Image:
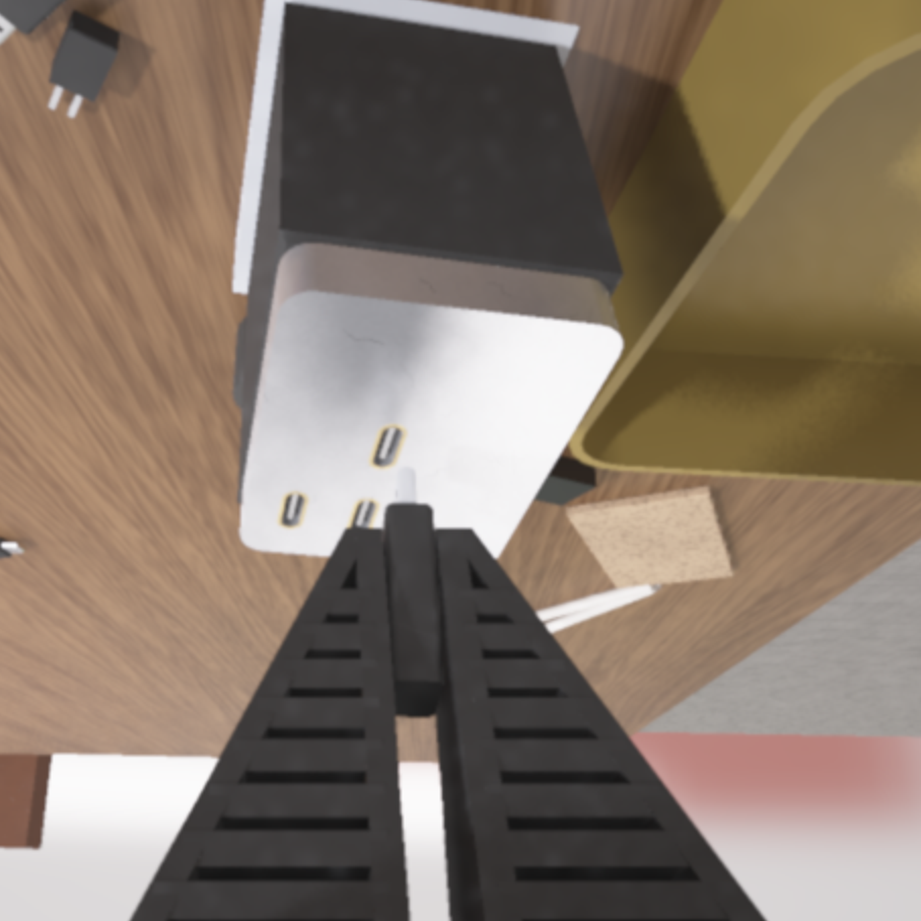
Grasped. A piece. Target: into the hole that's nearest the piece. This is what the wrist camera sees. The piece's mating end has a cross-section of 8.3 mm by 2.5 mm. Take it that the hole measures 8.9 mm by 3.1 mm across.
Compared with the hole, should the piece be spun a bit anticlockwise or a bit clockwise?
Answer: clockwise
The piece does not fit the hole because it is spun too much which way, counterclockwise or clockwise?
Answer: counterclockwise
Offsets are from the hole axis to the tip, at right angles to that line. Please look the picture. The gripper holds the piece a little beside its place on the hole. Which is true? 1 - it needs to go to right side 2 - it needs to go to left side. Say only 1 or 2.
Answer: 2
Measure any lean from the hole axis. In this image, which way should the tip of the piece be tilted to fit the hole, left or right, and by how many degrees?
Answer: Left, 2 degrees
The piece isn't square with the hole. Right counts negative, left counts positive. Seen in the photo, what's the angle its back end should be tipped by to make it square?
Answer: -2°
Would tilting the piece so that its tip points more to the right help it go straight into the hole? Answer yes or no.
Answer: no
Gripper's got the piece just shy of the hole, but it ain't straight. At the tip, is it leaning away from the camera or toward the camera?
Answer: Away
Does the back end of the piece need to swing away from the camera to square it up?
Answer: Yes
